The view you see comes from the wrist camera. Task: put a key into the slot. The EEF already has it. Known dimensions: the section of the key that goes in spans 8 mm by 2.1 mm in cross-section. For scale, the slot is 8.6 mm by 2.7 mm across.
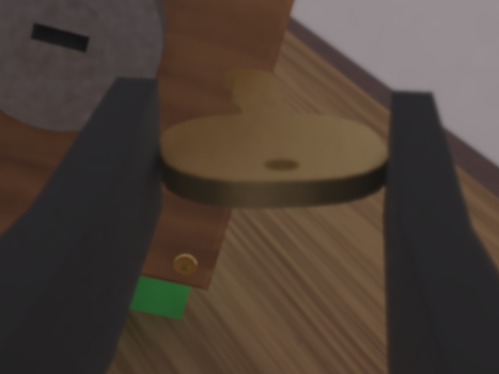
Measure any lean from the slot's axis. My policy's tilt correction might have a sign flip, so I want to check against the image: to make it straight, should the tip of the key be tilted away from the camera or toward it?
The tip should be tilted toward the camera.
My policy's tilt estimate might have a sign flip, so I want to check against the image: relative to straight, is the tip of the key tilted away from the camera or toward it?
The tip is tilted away from the camera.
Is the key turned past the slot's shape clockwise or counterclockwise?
counterclockwise
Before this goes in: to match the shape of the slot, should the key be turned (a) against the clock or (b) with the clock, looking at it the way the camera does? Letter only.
b
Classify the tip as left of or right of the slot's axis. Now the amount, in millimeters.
Right, 27.9 mm
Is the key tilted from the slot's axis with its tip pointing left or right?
Left
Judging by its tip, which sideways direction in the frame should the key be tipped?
Right
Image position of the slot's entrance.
[60, 37]
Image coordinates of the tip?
[242, 74]
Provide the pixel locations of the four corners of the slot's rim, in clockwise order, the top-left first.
[33, 22], [89, 36], [86, 53], [30, 38]
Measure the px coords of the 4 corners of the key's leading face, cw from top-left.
[234, 68], [250, 68], [250, 81], [234, 81]
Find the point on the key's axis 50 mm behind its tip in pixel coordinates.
[284, 185]
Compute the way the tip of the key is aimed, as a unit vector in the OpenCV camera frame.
[-0.20, -0.27, 0.94]
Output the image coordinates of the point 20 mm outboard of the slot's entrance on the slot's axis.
[36, 81]
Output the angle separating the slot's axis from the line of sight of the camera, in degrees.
20°
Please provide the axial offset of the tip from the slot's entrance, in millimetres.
7.6 mm
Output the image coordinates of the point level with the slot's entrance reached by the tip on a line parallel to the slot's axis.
[243, 58]
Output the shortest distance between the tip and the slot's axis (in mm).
28.3 mm
